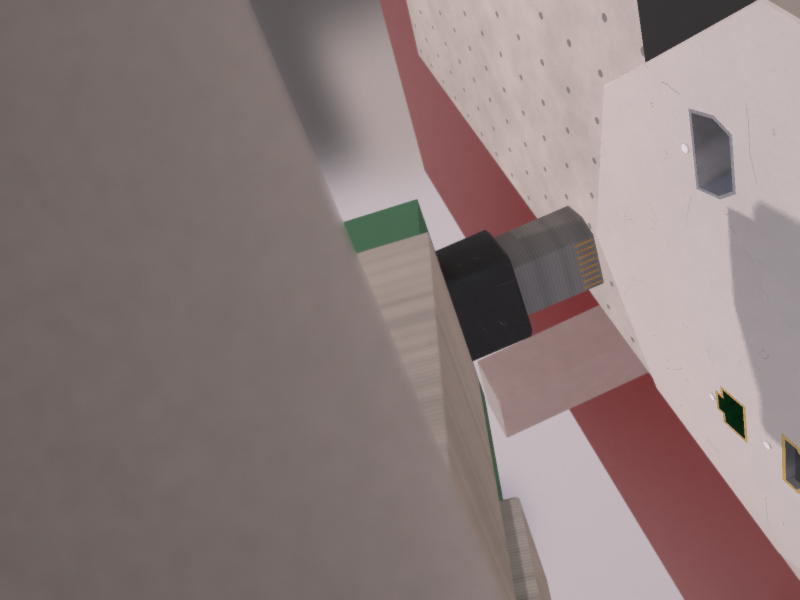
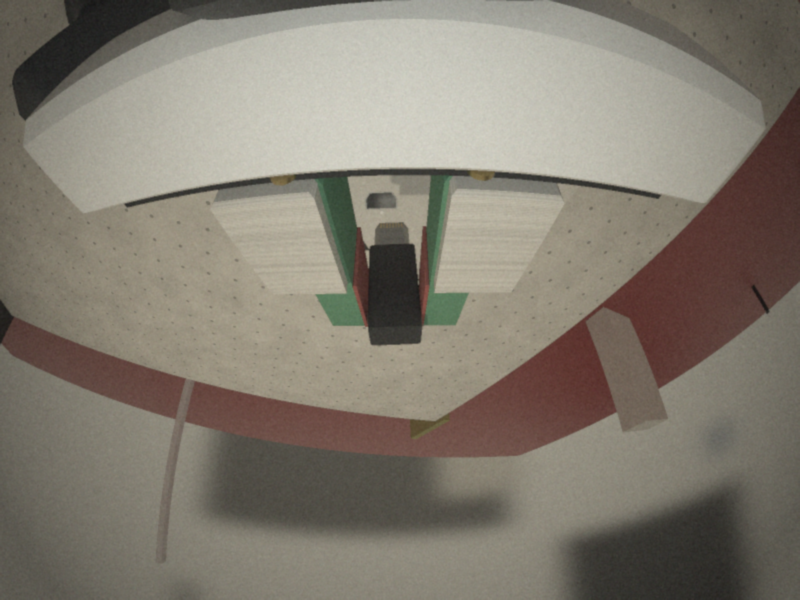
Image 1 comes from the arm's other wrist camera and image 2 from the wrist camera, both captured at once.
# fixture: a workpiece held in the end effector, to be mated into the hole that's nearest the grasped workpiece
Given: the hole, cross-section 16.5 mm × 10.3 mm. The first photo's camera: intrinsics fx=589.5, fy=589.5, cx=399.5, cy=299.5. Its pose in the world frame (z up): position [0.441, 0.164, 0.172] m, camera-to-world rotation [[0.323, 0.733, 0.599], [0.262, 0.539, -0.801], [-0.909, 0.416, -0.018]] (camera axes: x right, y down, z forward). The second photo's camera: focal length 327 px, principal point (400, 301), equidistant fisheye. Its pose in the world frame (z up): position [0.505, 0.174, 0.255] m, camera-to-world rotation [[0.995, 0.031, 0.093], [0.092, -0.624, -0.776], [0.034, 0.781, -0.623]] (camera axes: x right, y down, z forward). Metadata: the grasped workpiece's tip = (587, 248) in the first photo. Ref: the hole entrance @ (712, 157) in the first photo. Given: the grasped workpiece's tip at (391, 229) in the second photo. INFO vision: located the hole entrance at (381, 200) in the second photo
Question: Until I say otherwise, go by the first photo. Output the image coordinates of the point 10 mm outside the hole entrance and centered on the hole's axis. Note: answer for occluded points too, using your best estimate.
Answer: (666, 178)
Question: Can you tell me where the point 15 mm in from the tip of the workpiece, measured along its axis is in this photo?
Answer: (516, 279)
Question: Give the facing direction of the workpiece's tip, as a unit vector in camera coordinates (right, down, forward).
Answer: [0.92, -0.39, -0.03]
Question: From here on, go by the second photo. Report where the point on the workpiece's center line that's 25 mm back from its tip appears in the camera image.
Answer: (392, 268)
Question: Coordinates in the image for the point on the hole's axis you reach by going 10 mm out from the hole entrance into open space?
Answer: (380, 211)
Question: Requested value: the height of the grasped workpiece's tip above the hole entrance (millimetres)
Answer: 30
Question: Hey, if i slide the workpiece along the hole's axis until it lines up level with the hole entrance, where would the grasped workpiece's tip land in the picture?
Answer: (390, 196)
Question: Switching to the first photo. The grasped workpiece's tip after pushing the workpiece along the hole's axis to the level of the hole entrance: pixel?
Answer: (724, 186)
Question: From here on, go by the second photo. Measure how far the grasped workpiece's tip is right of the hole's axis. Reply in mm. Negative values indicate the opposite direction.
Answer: 5
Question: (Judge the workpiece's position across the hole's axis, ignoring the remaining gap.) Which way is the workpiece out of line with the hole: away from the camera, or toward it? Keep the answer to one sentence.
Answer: It is out of line toward the camera.
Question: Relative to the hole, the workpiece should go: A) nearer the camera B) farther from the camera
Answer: B
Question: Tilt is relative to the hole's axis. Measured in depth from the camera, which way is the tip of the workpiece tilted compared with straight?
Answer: Toward the camera
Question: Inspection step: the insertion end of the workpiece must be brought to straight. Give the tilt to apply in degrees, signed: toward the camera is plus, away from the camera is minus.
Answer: -3°
